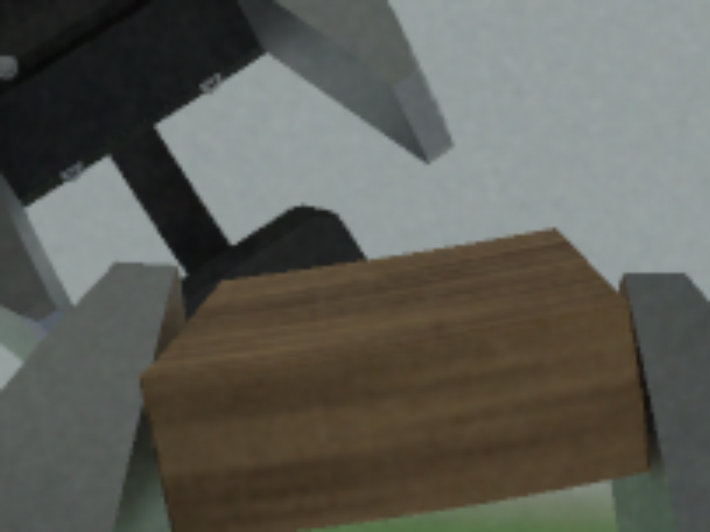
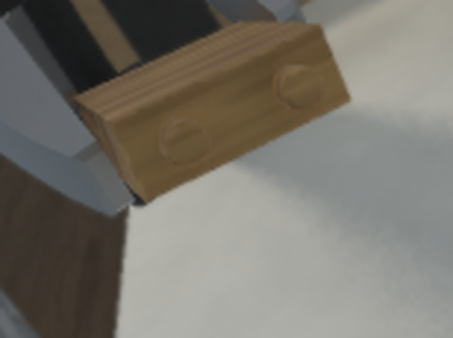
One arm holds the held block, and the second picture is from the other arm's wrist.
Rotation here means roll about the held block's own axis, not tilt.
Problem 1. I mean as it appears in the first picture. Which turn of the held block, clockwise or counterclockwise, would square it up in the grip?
Clockwise
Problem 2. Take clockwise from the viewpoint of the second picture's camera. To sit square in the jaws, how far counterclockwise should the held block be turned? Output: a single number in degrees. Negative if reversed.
+11
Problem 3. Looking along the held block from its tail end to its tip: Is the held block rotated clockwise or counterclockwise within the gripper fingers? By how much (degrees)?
Counterclockwise, 11°
